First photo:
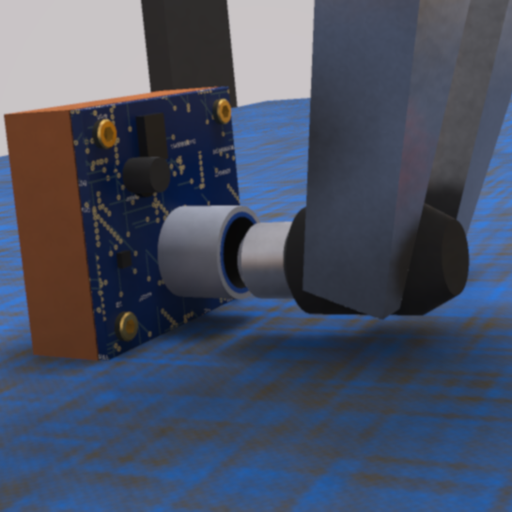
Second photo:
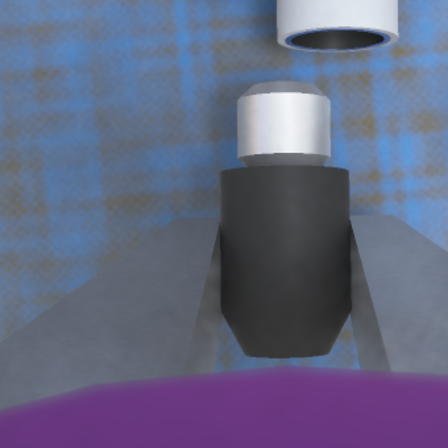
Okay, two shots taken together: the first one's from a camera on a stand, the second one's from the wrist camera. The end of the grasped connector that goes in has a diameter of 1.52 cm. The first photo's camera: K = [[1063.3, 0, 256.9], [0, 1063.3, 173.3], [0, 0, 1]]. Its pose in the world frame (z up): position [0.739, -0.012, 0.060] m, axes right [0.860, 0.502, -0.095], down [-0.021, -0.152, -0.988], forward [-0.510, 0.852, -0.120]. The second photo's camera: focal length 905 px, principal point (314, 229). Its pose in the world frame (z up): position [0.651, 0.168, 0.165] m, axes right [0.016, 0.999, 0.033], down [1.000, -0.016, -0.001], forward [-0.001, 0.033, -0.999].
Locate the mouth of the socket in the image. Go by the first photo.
(242, 252)
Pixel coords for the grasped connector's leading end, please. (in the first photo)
(251, 260)
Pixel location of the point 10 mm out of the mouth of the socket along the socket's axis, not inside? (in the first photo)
(282, 253)
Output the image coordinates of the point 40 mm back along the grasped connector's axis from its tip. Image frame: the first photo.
(437, 257)
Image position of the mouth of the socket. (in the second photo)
(337, 40)
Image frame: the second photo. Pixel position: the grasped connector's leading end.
(283, 87)
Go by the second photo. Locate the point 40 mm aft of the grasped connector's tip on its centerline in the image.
(286, 331)
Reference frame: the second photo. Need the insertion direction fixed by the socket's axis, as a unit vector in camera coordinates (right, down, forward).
[-0.02, -1.00, 0.00]
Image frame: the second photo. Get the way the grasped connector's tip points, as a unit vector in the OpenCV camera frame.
[-0.02, -1.00, 0.04]
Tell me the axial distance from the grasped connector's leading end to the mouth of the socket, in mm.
7.8 mm
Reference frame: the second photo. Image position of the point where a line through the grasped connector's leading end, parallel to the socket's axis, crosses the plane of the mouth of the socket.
(282, 40)
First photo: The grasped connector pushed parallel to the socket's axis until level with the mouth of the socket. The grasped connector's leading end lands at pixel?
(219, 260)
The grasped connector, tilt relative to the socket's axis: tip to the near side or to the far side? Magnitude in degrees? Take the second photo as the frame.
Far side, 2°
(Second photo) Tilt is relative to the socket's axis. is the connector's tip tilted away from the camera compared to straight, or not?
yes
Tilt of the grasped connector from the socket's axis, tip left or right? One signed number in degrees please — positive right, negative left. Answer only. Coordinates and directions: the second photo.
0
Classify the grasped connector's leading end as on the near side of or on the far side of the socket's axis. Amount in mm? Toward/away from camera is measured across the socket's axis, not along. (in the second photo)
Near side, 0.7 mm
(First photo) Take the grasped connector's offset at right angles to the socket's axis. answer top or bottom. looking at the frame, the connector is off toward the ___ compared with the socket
bottom
